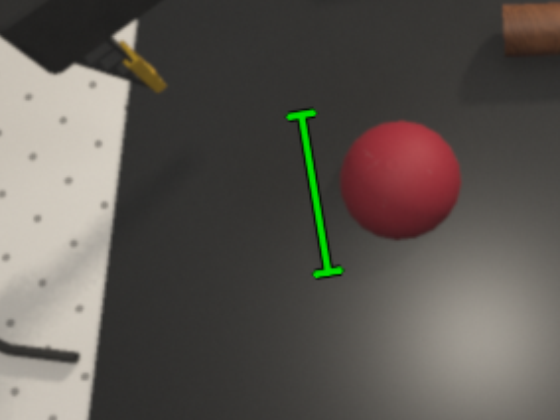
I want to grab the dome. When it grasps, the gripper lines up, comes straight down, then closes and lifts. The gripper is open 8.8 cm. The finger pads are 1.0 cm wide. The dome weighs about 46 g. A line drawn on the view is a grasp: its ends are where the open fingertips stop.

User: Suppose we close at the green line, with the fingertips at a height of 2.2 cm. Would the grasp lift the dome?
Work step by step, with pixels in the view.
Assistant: Open fingertips: (301, 114) and (328, 272)
Way in: clear.
Between the pads: nothing. They close 1.4 cm to the side of it.
Answer: No
